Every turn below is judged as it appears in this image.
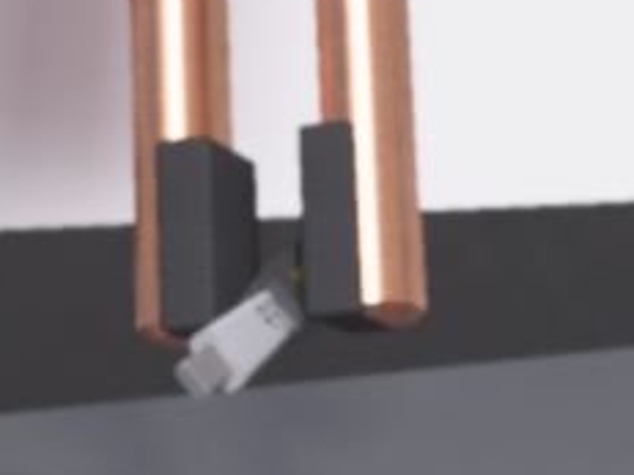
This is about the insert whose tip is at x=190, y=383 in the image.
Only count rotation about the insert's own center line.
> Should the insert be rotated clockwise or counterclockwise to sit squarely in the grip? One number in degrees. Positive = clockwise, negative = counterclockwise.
31
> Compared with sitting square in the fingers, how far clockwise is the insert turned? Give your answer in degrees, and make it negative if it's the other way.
-31
